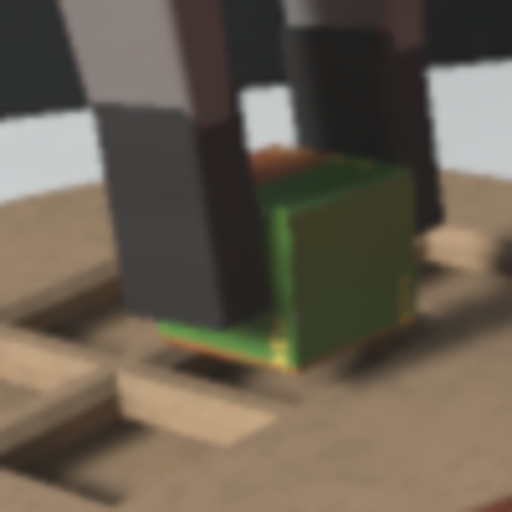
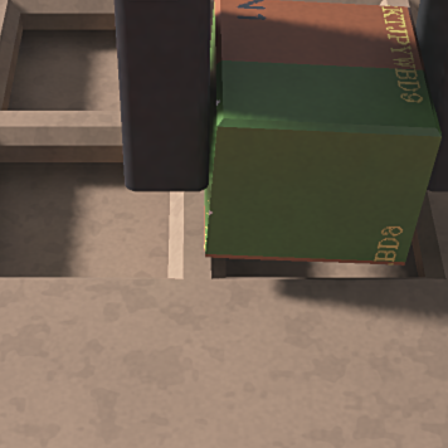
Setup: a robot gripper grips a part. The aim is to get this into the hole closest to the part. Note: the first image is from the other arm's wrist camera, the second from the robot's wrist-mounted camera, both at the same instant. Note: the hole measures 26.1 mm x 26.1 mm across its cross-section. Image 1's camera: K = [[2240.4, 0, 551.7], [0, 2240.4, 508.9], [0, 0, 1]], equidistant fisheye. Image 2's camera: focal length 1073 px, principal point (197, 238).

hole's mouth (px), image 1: (288, 345)
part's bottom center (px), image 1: (289, 333)
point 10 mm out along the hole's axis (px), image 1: (282, 278)
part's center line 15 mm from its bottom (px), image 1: (283, 227)
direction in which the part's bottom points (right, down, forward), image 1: [0.01, 0.91, 0.41]
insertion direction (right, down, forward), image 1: [0.04, 0.89, 0.45]
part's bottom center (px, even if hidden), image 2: (297, 195)
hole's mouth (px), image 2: (319, 197)
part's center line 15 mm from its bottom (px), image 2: (313, 107)
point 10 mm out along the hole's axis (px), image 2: (325, 142)
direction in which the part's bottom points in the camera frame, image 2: [-0.06, 0.69, 0.72]
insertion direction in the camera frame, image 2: [0.00, 0.69, 0.72]
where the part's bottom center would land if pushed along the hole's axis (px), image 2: (295, 216)
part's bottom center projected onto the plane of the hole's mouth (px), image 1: (291, 359)

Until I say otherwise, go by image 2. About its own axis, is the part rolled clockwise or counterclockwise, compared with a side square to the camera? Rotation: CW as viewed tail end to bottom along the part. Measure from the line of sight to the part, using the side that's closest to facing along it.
counterclockwise

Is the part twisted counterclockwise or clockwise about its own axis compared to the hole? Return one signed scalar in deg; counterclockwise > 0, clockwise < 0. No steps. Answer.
0

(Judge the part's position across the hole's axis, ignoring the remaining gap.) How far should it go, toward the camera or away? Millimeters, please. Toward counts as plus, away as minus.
-4 mm

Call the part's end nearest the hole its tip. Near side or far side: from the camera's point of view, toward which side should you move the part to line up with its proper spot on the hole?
Far side

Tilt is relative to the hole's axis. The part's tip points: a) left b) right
a

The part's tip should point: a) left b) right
b
